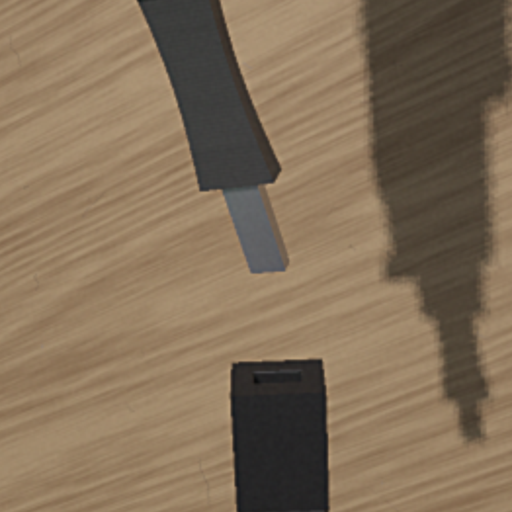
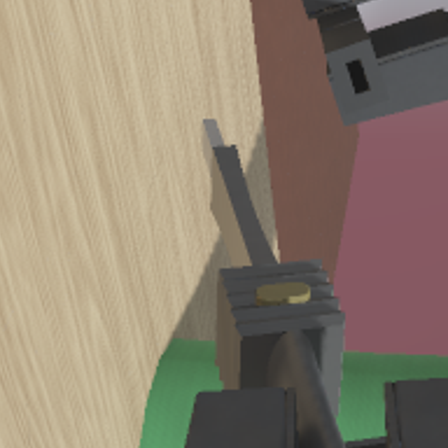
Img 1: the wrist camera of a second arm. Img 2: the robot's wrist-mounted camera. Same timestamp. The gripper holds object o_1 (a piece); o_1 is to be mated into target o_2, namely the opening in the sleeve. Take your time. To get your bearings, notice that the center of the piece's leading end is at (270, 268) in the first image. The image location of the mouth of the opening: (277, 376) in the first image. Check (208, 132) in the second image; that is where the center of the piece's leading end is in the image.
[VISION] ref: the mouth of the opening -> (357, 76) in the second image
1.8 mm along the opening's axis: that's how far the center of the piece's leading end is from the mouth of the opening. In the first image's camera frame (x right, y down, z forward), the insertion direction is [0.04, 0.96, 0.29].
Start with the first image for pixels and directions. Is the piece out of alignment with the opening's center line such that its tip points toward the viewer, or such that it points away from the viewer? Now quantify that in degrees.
away, 7°
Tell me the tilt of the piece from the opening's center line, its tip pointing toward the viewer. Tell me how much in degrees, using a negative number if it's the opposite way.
-7
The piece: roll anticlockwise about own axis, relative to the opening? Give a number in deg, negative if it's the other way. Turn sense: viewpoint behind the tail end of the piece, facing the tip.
-19
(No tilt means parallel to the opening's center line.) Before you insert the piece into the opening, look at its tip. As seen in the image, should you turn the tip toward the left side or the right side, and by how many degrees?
The left side, 14 degrees
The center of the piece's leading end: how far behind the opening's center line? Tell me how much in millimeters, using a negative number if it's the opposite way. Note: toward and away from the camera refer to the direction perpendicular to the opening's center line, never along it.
21
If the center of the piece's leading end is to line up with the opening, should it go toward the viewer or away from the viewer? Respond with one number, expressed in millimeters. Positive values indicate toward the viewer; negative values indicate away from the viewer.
21
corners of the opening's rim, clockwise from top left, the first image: (253, 372), (301, 370), (302, 381), (253, 383)
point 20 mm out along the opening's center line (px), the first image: (269, 175)
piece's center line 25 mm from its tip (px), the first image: (202, 67)
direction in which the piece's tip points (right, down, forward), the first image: [0.28, 0.88, 0.39]
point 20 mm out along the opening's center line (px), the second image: (371, 120)
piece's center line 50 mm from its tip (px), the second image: (292, 382)
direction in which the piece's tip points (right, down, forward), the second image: [-0.25, -0.32, 0.91]
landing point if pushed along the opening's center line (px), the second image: (208, 128)
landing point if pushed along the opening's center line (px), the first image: (271, 282)
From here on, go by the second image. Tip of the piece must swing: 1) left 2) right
2
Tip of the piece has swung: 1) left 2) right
1
